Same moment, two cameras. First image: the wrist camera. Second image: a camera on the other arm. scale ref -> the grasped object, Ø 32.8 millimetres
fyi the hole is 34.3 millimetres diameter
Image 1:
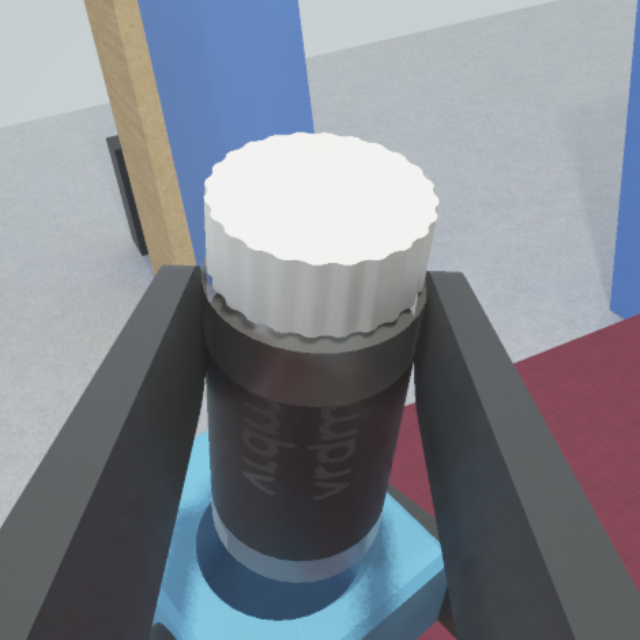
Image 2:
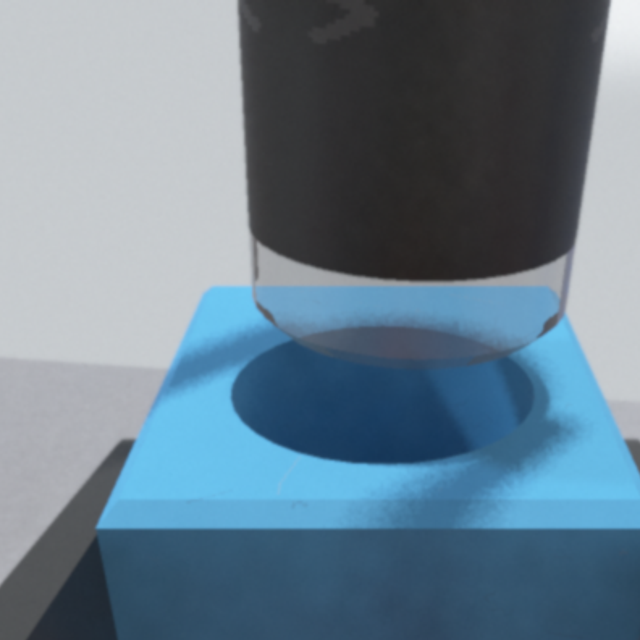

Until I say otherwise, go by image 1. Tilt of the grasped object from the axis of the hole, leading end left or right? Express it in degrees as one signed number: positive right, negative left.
-2
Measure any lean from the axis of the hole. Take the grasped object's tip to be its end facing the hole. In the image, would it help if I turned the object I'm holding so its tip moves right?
Yes
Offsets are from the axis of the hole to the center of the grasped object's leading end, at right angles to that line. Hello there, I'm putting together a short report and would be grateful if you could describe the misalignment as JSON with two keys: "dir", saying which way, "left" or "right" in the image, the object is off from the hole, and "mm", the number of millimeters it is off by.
{"dir": "right", "mm": 3}
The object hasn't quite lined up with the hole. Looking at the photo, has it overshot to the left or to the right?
It has overshot to the right.
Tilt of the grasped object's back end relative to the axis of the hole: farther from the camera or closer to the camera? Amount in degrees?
0 degrees
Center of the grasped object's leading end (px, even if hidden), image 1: [296, 508]
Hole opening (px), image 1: [280, 538]
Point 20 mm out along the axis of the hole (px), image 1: [280, 480]
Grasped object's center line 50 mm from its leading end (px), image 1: [311, 324]
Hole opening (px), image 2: [382, 385]
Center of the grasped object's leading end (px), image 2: [408, 308]
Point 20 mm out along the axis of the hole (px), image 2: [382, 211]
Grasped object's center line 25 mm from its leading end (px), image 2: [420, 55]
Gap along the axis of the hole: 10 mm
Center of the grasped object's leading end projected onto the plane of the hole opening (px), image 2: [406, 392]
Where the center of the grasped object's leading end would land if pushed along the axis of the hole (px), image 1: [296, 536]
